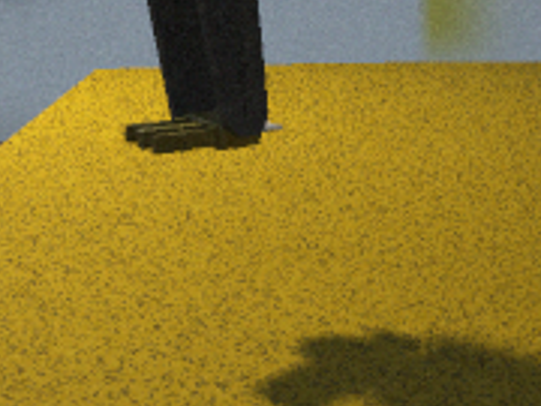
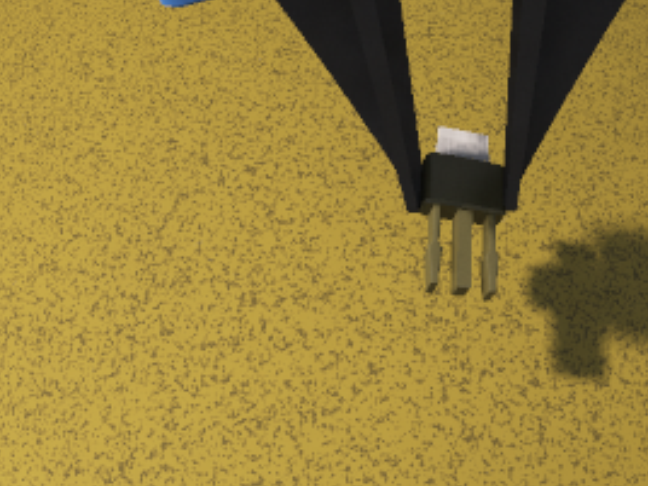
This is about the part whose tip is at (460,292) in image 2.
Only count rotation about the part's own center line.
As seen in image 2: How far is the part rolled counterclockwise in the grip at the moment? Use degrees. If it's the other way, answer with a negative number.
-19
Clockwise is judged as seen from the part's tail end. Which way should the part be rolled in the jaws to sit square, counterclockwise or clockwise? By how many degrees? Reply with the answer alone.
19 degrees clockwise
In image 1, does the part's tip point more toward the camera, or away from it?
toward
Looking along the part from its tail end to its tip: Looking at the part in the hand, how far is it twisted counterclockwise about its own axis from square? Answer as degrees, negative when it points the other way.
19
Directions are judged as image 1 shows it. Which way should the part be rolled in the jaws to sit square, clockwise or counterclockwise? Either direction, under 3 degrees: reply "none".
counterclockwise
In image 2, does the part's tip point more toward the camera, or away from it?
toward
